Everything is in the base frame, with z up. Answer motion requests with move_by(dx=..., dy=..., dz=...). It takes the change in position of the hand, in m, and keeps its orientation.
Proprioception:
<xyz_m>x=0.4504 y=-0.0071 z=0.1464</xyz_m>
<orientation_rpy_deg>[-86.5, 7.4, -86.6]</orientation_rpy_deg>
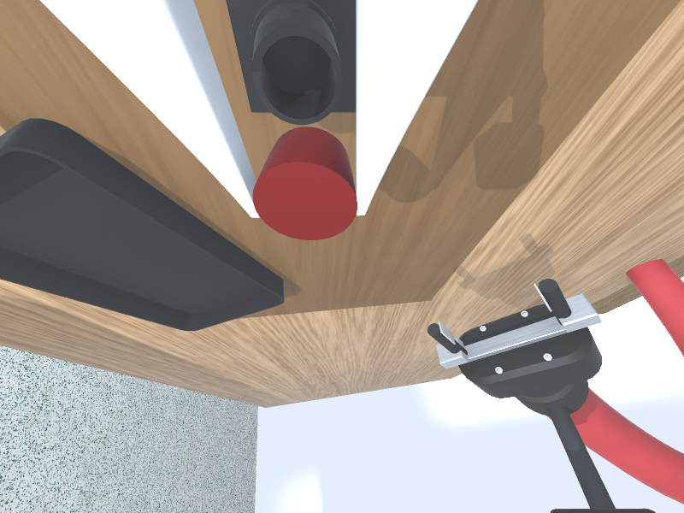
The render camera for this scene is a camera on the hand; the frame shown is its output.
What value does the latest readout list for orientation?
[-86.5, 7.4, -86.6]

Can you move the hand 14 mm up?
move_by(dx=0.0000, dy=0.0000, dz=0.0140)
